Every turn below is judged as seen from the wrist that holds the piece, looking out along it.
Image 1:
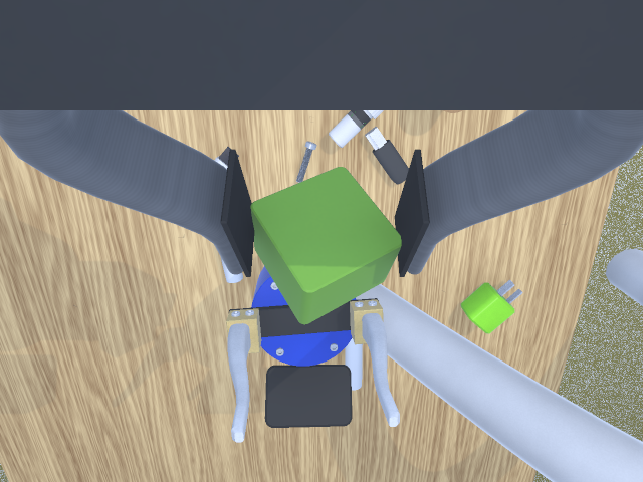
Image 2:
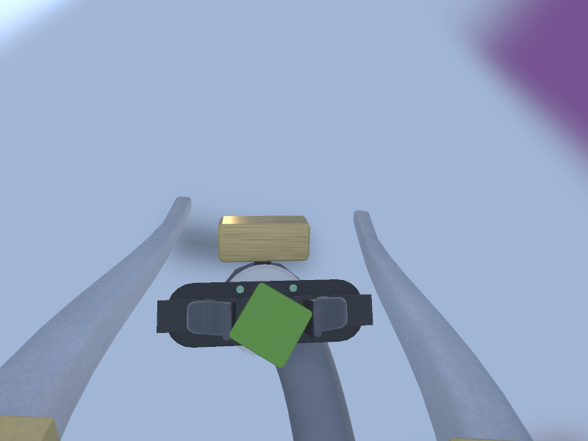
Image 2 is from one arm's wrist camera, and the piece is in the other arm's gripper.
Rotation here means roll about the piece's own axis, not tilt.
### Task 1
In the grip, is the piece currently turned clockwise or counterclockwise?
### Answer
counterclockwise
